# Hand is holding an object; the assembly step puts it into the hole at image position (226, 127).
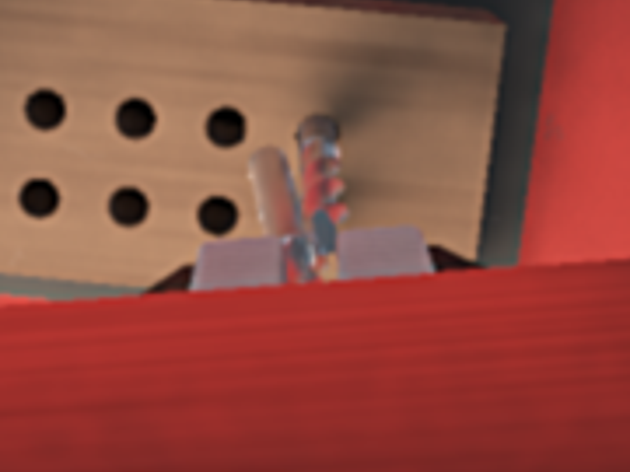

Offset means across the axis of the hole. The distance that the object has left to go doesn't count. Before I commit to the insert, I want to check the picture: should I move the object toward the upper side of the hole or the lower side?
Move it toward the upper side in the picture.
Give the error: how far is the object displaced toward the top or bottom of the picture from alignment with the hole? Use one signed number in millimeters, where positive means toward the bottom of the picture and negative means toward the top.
+2 mm
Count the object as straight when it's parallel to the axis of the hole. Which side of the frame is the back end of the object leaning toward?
Right
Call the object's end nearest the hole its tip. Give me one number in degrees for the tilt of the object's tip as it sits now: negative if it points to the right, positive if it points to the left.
+6°
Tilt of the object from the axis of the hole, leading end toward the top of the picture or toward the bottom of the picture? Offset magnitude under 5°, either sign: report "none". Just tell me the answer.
Up
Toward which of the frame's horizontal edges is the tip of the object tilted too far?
Toward the top edge
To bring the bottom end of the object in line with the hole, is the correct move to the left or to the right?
Left
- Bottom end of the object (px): [268, 163]
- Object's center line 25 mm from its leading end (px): [293, 263]
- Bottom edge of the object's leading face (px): [267, 182]
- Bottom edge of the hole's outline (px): [226, 148]
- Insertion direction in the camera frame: [0.05, -0.21, 0.98]
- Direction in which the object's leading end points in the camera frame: [-0.05, -0.33, 0.94]
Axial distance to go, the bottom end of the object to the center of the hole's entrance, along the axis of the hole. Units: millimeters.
Can't tell exactly from nearly end-on: roughly 2 to 18 mm. A look from the side would settle it.
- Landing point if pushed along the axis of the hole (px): [269, 143]
